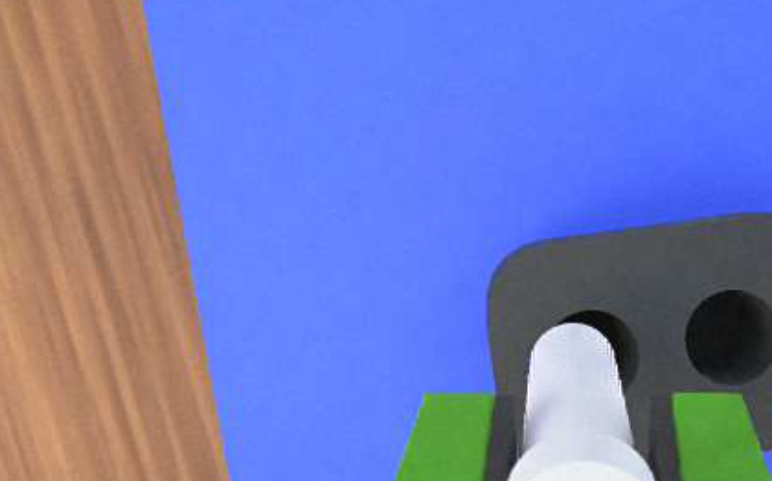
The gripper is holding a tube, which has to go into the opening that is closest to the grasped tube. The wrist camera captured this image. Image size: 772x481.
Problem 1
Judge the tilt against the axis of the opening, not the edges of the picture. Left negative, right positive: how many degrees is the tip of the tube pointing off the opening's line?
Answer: 4°
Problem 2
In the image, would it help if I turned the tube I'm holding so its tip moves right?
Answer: No
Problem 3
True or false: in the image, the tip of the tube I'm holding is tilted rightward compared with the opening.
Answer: True
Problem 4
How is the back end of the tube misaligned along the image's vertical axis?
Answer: Tilted down
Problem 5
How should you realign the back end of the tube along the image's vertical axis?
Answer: Tilt it up
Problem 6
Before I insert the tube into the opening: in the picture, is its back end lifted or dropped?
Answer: Dropped
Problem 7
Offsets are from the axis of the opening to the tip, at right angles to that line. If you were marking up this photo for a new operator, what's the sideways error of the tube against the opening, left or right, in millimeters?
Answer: Left, 3.3 mm
